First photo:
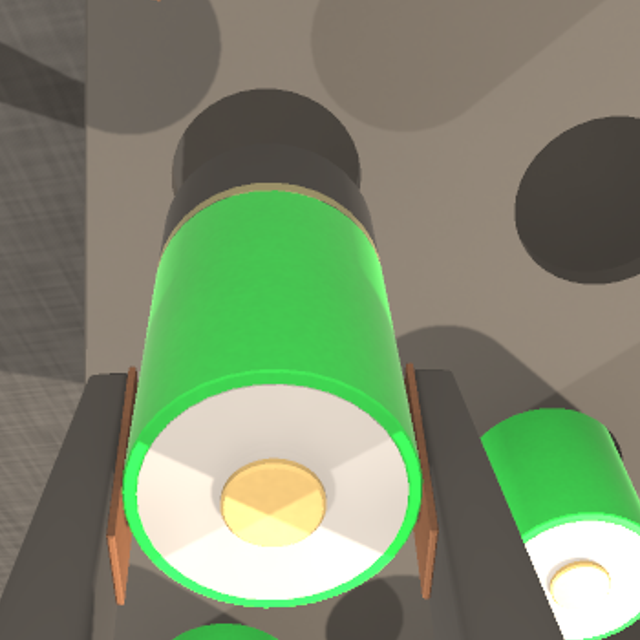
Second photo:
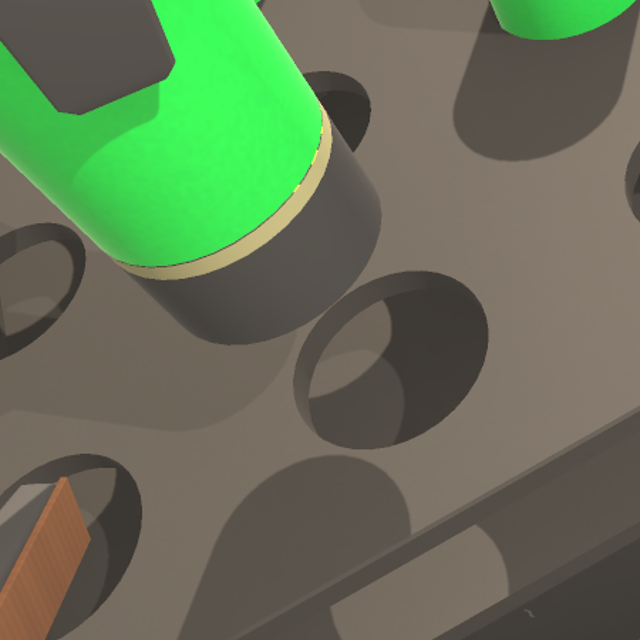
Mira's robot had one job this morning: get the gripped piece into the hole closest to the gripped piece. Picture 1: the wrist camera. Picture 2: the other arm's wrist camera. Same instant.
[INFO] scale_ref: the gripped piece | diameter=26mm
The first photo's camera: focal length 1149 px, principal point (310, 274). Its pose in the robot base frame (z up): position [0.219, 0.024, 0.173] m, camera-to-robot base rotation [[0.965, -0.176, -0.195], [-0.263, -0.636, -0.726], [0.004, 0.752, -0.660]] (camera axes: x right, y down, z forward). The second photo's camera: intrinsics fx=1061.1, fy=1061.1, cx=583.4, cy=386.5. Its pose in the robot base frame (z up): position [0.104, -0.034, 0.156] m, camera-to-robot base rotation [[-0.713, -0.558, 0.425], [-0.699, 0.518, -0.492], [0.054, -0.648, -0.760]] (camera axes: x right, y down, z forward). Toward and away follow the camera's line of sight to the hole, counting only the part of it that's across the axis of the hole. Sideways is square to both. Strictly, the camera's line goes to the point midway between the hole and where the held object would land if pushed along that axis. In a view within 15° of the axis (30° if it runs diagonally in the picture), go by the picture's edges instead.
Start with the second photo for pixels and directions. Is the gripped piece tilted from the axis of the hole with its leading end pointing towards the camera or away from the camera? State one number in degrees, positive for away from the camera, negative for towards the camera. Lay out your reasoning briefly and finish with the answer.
Leading end at (274, 248)
20 mm back along its center line: (167, 119)
If it were straight, that would be at (167, 119)
The difference has a component of 0.0 px towards the camera
At about 6.08 px/mm, that's 0.0 / 6.08 = 0.0 mm
Its tail end leans asin(0.0 / 20) = 0° that way
Answer: 0
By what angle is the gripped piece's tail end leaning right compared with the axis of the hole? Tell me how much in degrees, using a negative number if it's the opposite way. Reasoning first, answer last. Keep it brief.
Leading end at (274, 248)
20 mm back along its center line: (167, 119)
If it were straight, that would be at (167, 119)
The difference has a component of 0.0 px left
At about 10.64 px/mm, that's 0.0 / 10.64 = 0.0 mm
Its tail end leans asin(0.0 / 20) = 0° that way
Answer: 0
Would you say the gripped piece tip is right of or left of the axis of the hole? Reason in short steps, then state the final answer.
Leading end at (274, 248), hole at (389, 355)
Gap along the axis ≈ 24.8 mm
Pushed straight in, it lands at (371, 365)
Its miss has a component of 19.7 px left
Scale that way ≈ 7.78 px/mm
Offset = 19.7 / 7.78 = 2.5 mm
Answer: left
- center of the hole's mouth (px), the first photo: (266, 179)
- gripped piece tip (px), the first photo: (269, 239)
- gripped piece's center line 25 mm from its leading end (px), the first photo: (270, 345)
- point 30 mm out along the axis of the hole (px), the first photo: (267, 277)
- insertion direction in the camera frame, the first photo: [-0.04, -0.47, 0.88]
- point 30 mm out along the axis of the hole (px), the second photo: (271, 206)
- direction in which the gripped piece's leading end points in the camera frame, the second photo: [0.27, 0.51, 0.82]
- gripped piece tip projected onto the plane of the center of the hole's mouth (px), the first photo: (267, 162)
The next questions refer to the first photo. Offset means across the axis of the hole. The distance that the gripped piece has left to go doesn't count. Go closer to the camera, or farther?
Farther.
